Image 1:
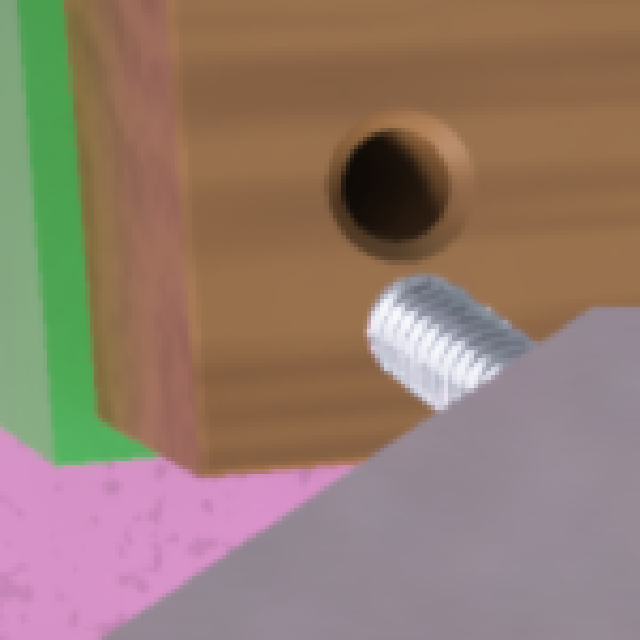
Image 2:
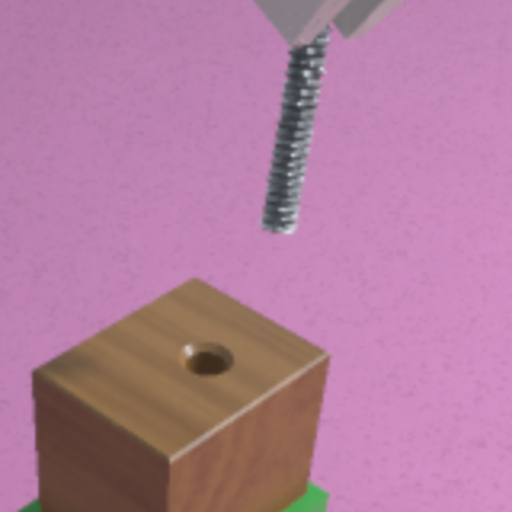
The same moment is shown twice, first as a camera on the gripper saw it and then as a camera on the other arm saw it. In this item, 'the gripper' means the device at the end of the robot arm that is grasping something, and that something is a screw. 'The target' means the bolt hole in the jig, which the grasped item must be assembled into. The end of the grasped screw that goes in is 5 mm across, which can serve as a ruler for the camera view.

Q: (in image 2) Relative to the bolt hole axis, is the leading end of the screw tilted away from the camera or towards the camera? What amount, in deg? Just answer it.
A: towards, 15°
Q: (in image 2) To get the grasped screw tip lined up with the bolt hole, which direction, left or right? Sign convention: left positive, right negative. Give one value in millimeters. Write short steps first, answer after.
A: Leading end at (277, 228), bolt hole at (206, 358)
Gap along the axis ≈ 21.2 mm
Pushed straight in, it lands at (261, 362)
Its miss has a component of 55.1 px right
Scale that way ≈ 6.87 px/mm
Offset = 55.1 / 6.87 = 8.0 mm
=> +8.0
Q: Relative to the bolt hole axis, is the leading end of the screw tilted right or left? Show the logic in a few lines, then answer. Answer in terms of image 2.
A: Leading end at (277, 228)
20 mm back along its center line: (306, 60)
If it were straight, that would be at (296, 73)
The difference has a component of 9.8 px right
At about 8.34 px/mm, that's 9.8 / 8.34 = 1.2 mm
Its rear end leans asin(1.2 / 20) = 3° that way, so its leading end points left
=> left
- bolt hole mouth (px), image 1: (401, 186)
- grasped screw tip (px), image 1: (415, 323)
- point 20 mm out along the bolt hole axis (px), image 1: (530, 202)
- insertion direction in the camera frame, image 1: [-0.44, -0.16, 0.88]
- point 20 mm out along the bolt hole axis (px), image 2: (216, 232)
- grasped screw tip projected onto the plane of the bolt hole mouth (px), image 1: (293, 290)
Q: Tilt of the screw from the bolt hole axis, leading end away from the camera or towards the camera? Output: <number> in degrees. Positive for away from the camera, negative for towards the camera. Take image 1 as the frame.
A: -10
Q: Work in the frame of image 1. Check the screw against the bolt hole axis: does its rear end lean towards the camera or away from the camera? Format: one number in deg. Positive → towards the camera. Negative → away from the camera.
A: -10
